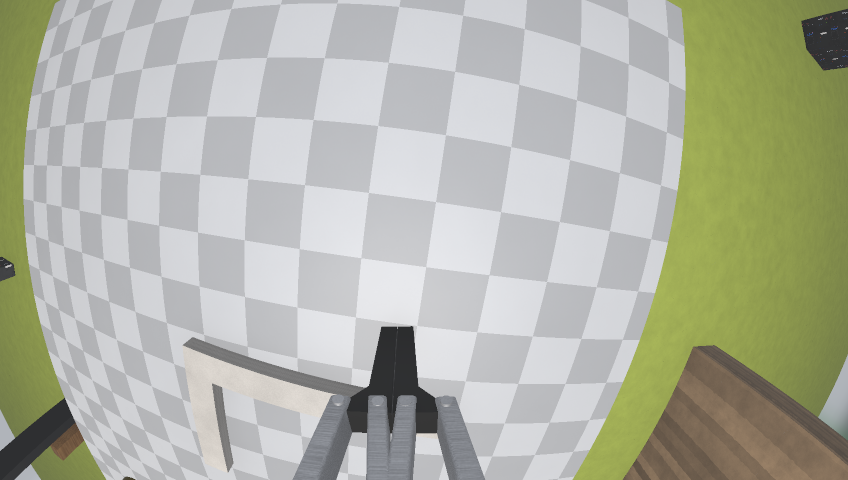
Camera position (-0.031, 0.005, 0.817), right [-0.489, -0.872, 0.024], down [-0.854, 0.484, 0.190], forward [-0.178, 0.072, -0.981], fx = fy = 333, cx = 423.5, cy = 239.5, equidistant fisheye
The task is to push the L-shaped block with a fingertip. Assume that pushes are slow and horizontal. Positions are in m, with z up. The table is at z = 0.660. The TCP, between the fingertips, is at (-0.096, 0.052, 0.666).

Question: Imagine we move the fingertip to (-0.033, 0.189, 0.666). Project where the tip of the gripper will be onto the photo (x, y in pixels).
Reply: (167, 337)

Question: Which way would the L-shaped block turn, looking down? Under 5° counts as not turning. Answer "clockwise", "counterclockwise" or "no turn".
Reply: no turn

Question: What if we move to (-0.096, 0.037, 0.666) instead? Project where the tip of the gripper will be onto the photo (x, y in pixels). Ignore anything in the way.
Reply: (424, 324)

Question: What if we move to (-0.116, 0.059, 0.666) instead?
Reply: (406, 371)
